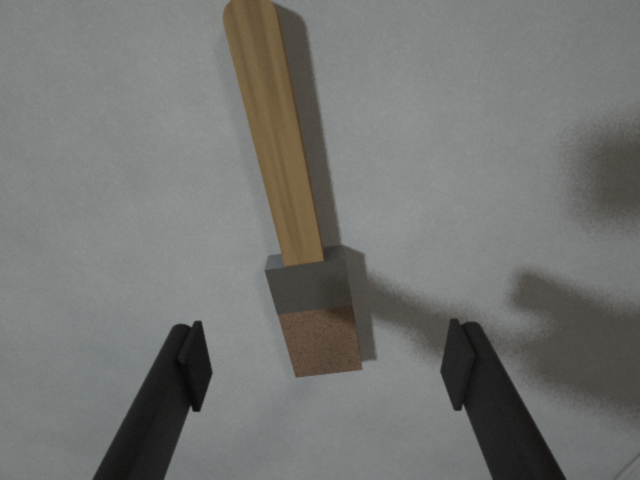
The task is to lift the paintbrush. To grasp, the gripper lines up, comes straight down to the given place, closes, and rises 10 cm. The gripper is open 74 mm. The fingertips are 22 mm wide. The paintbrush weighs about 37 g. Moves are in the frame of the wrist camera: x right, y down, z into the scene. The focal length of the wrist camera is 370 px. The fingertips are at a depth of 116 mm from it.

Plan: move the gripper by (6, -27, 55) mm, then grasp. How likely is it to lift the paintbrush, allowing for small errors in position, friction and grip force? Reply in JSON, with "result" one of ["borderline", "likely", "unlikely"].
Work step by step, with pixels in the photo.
Open fingertips: (257, 255) and (418, 253)
Their height above the table: 7 mm
Way in: clear.
The fingers overlap it by 6 mm from their tips.
Width at the pads: 38 mm
Once gripped, the pads press on it about 5° from head-on.
Weight: about 37 g
Center of mass: (303, 252), 3 mm horizontally from the middle of where it's gripped
The pads can hold that.
Answer: {"result": "likely"}

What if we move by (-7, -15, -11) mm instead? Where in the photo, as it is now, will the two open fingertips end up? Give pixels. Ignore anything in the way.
(170, 305) and (431, 303)

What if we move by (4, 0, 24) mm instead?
(238, 328) and (434, 326)
